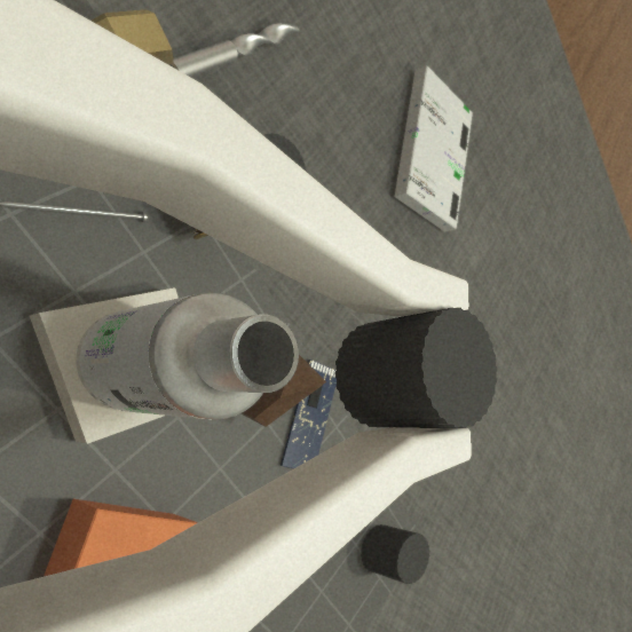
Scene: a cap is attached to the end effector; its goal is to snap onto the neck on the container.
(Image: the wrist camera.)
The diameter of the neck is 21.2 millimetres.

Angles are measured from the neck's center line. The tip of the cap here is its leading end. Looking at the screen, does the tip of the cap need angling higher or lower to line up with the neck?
Higher

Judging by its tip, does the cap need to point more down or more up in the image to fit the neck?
up

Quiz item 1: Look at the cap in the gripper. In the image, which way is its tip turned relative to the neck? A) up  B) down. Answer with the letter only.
B

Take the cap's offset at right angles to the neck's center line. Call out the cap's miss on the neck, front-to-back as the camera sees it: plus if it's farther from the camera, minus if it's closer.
+15.8 mm

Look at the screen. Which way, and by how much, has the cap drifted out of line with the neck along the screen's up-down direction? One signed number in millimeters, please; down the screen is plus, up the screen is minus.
+6.6 mm
